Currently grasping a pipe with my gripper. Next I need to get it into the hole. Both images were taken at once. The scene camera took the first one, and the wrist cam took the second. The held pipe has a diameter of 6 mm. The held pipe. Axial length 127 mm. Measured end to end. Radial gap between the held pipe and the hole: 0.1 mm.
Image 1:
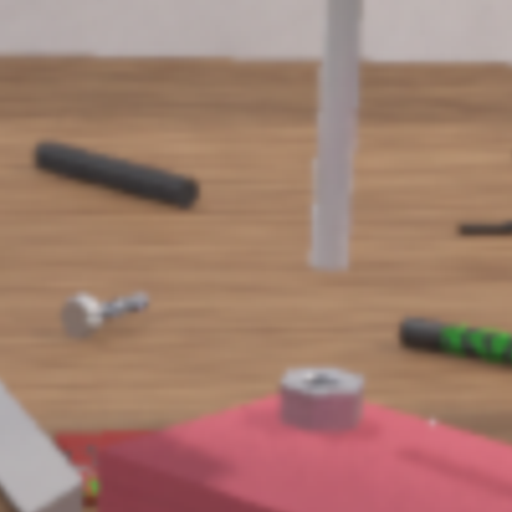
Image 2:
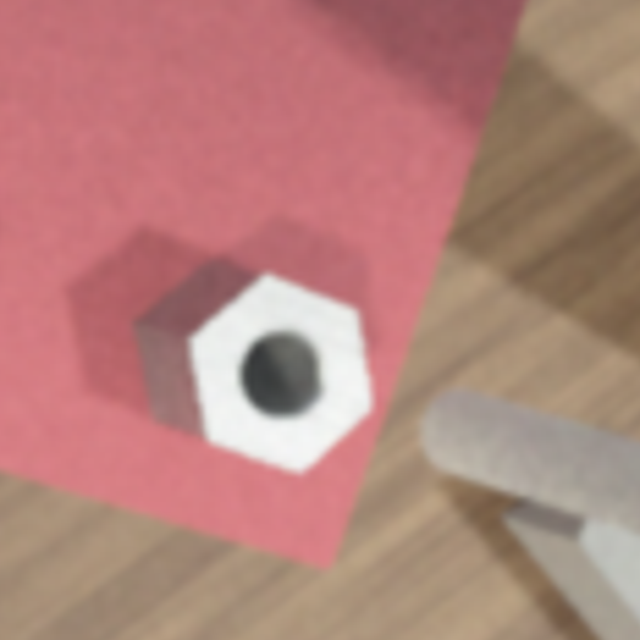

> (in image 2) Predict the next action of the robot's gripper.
It's lined up and straight, so slide it straight in.
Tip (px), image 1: (329, 265)
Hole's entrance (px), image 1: (322, 380)
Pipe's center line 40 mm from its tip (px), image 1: (343, 20)
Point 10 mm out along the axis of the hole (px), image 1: (325, 322)
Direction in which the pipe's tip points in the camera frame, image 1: [-0.09, 0.96, 0.27]
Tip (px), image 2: (459, 430)
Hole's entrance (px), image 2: (284, 375)
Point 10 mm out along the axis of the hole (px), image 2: (371, 403)
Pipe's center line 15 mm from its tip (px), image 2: (604, 477)
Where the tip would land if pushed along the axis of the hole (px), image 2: (283, 374)
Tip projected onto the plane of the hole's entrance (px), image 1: (322, 380)
